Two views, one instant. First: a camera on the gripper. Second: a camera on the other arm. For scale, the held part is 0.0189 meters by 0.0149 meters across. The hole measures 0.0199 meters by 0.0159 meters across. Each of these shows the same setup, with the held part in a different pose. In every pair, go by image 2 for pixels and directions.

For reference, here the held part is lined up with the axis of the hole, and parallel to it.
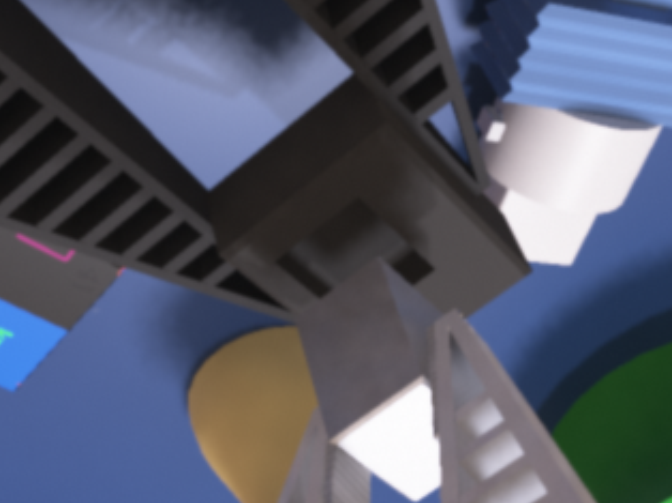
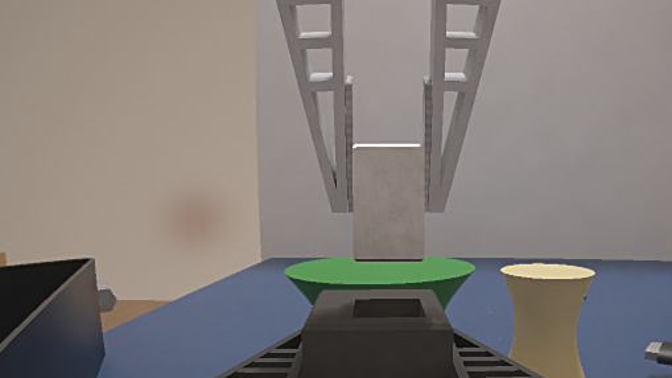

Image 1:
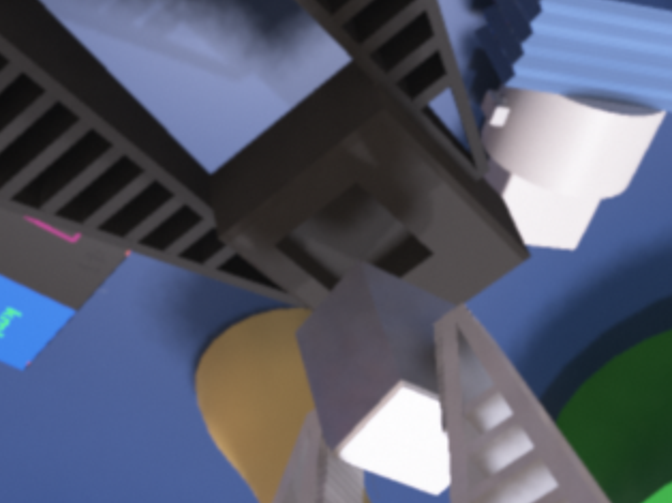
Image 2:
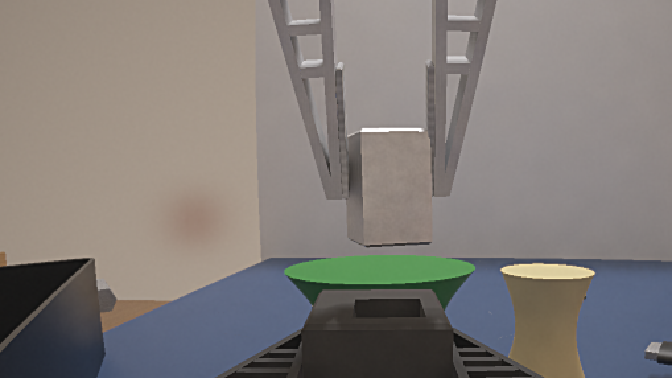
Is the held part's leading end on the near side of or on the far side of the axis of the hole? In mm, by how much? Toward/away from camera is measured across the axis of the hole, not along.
0 mm
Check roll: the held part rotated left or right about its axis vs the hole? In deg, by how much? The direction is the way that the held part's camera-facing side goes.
13° right
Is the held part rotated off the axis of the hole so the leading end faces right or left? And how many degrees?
1° right
